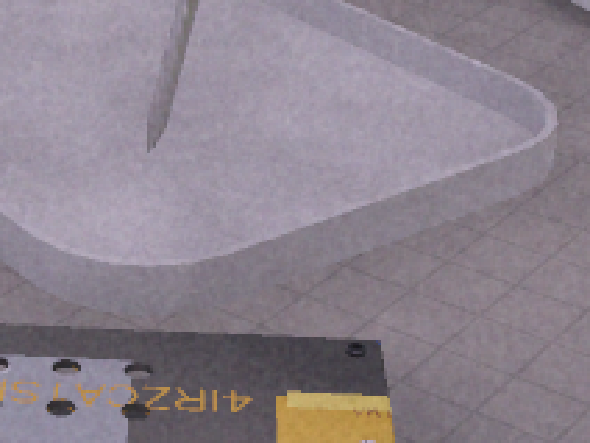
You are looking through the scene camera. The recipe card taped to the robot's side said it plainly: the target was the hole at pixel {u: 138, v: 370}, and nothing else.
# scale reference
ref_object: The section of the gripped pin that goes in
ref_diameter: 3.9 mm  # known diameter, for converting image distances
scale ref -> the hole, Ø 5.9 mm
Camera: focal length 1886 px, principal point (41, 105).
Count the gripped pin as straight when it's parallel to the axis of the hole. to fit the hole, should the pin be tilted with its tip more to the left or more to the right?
right
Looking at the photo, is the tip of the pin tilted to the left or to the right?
To the left.
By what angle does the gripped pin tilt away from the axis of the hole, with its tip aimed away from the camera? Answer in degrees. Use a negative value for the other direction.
-3.5
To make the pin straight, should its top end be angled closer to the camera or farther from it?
It should be angled closer to the camera.
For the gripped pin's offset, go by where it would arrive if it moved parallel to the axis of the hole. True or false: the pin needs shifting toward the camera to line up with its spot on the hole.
False
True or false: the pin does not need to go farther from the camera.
False
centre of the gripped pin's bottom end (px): (149, 151)
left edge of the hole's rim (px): (123, 370)
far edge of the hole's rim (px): (138, 362)
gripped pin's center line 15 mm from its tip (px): (168, 78)
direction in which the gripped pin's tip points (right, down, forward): [-0.21, 0.91, 0.36]
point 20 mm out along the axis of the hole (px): (140, 284)
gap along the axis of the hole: 51.6 mm
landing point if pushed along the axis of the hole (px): (143, 385)
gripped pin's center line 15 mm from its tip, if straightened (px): (151, 78)
